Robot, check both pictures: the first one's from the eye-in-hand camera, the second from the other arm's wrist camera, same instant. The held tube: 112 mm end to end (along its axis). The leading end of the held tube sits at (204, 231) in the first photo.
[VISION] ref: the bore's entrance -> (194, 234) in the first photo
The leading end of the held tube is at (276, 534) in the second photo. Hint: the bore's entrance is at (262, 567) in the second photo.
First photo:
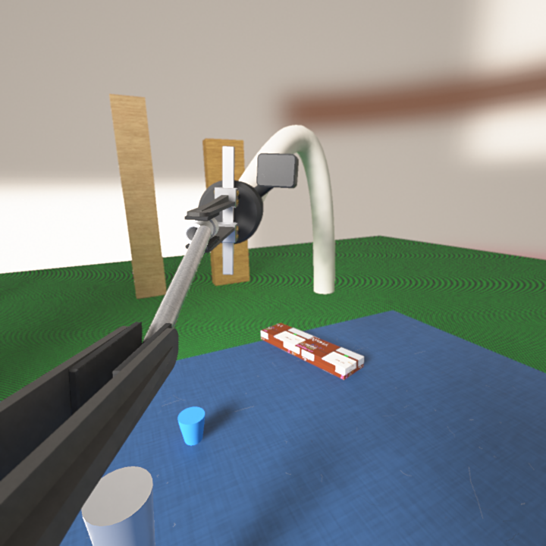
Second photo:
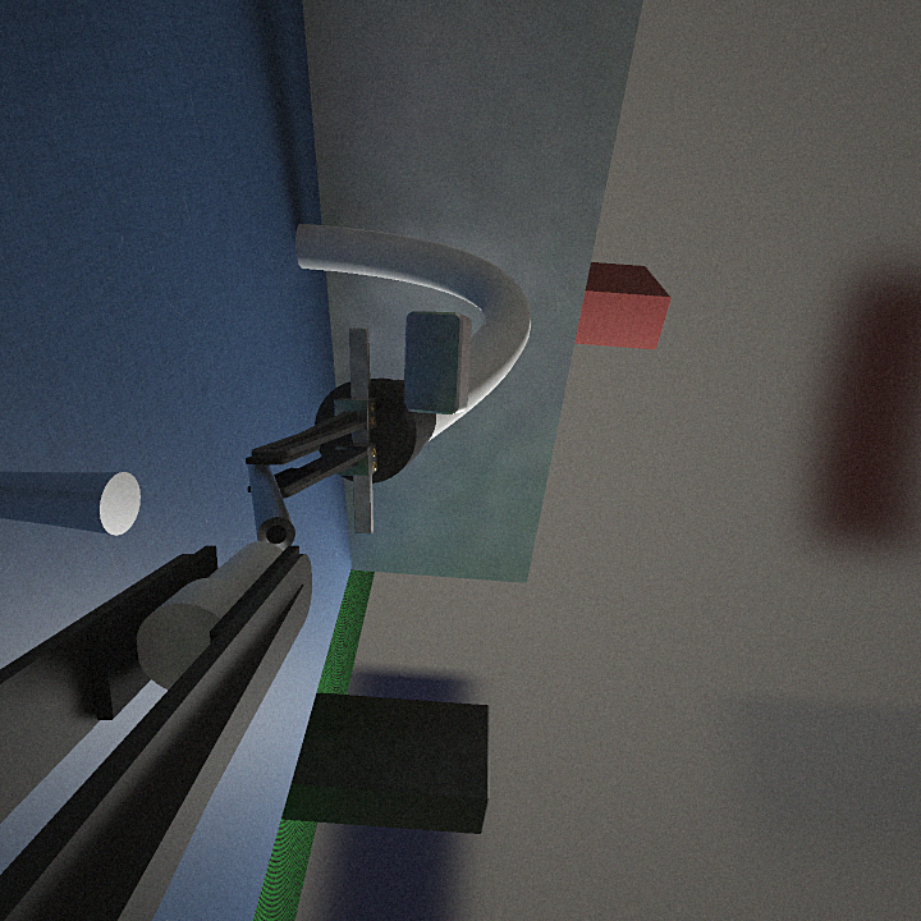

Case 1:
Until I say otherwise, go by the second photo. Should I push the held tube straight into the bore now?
Not yet. Tilt the held tube's rear end 22° right, pivoting on its leading end. Move the held tube 2 mm left and 7 mm toward the bottom of the picture. Then slide it straight in.
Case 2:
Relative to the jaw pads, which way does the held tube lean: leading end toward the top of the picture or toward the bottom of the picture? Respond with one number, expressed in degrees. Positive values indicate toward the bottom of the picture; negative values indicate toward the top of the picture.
-1
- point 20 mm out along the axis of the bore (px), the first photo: (184, 240)
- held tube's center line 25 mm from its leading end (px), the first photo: (193, 256)
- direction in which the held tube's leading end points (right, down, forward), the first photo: [0.05, -0.61, 0.79]
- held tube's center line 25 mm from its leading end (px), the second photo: (270, 510)
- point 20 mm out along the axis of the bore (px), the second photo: (289, 539)
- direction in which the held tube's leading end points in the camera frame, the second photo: [0.39, 0.14, -0.91]
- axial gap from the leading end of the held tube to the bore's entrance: 3 mm
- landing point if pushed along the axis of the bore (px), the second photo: (271, 539)
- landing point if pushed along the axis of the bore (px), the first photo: (205, 231)
